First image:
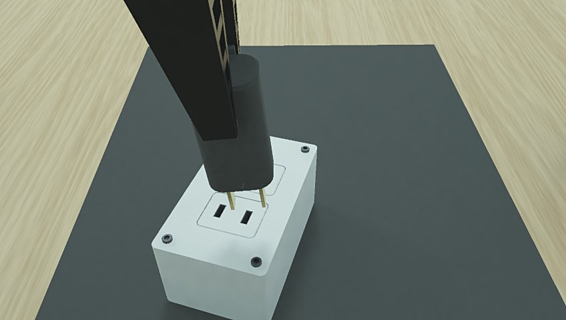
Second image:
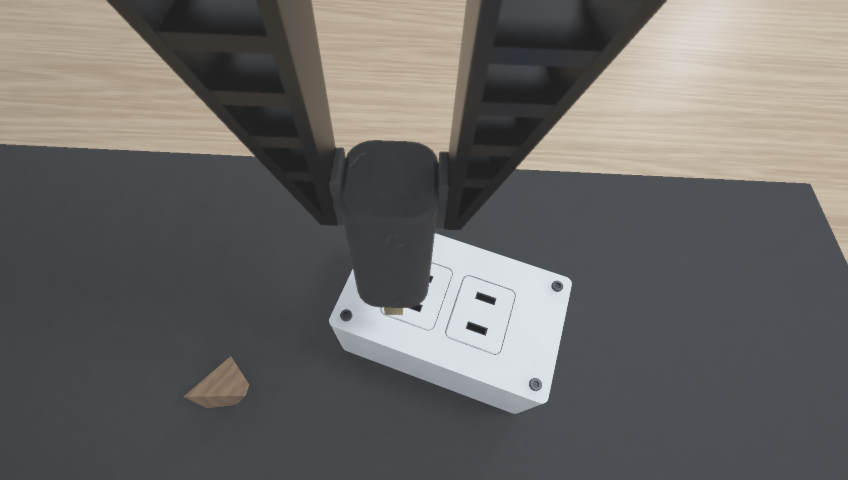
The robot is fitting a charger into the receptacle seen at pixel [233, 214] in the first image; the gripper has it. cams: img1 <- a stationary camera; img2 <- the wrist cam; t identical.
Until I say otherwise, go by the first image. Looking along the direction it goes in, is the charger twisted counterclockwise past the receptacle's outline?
Yes.
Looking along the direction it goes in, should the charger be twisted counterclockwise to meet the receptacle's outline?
No.
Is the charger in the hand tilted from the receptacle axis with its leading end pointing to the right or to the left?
right
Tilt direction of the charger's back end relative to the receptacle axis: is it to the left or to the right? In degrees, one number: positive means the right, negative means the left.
-6
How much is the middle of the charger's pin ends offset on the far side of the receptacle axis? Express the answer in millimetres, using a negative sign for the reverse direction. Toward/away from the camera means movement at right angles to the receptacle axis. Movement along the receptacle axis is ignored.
-9
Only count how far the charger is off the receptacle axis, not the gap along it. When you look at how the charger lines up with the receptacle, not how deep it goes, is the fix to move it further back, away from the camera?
Yes
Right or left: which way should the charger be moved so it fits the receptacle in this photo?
left
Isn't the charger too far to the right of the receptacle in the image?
Yes
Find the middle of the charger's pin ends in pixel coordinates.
(248, 203)
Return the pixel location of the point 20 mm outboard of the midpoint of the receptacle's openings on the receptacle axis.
(229, 181)
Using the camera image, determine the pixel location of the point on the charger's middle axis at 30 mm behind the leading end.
(236, 148)
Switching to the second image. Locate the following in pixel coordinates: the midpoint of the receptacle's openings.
(417, 290)
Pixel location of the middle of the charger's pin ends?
(394, 296)
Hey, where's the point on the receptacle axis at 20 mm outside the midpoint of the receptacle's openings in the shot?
(419, 270)
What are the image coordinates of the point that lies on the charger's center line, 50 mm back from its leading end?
(391, 211)
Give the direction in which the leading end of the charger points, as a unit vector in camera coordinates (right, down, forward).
[-0.04, 0.53, 0.84]
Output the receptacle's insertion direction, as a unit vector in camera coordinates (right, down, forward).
[-0.04, 0.45, 0.89]
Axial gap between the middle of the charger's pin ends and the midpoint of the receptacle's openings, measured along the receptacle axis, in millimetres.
15 mm
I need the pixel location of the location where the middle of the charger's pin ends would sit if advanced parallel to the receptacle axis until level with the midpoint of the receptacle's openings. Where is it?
(395, 309)
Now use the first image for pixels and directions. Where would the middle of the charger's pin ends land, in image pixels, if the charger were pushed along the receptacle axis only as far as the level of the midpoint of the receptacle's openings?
(250, 227)
